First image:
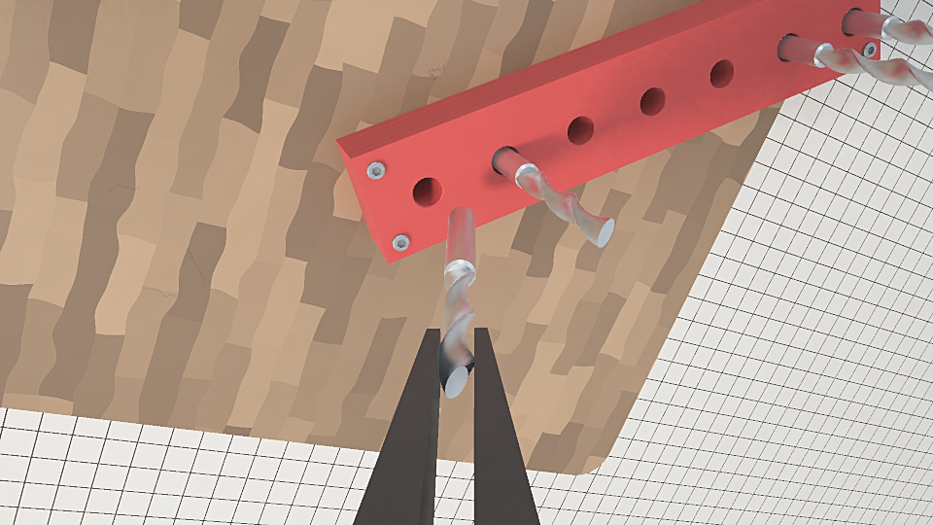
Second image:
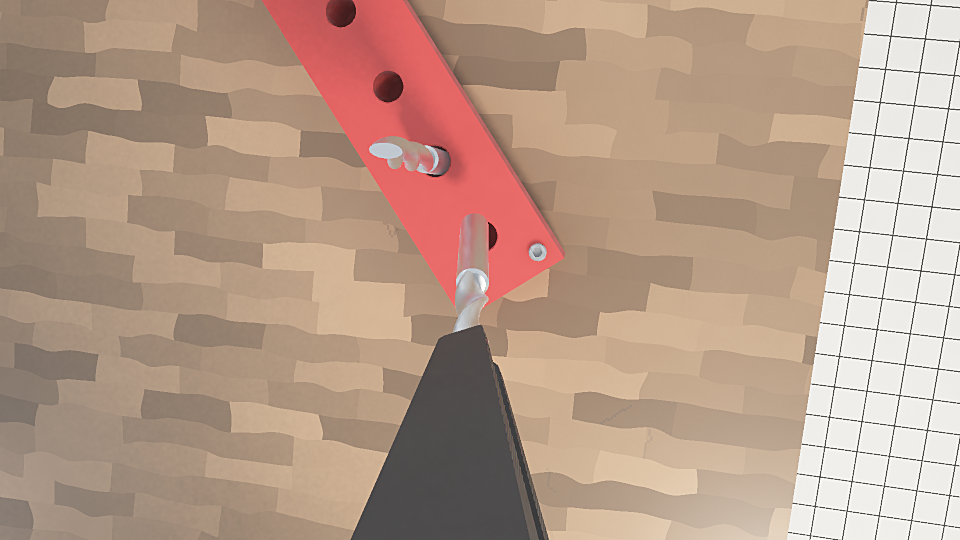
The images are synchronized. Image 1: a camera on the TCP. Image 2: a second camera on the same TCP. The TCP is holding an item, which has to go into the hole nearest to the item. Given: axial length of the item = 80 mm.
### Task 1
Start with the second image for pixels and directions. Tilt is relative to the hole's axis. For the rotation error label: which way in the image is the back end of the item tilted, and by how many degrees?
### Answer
Right, 6°
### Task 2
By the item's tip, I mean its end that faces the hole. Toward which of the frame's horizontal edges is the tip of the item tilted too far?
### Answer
Toward the top edge
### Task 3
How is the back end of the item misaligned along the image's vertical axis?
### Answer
Tilted down
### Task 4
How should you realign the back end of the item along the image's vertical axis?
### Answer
Tilt it up
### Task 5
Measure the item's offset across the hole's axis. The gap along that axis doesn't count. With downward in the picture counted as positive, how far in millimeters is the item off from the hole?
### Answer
-3.9 mm
